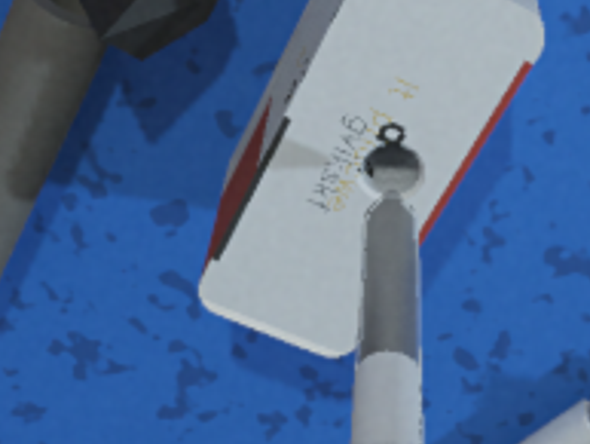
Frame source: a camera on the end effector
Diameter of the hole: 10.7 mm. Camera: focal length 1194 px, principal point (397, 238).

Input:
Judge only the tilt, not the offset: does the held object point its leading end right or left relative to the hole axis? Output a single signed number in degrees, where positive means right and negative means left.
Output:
0

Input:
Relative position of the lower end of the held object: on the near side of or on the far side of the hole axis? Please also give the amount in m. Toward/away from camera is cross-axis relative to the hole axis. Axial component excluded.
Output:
0.000 m
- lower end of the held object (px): (391, 195)
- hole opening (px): (390, 172)
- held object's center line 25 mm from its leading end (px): (389, 278)
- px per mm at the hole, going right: 5.6
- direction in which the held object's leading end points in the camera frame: [0.01, -0.55, 0.83]
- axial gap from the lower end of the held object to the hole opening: 0.007 m
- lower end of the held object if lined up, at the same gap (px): (390, 194)
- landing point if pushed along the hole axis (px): (391, 173)
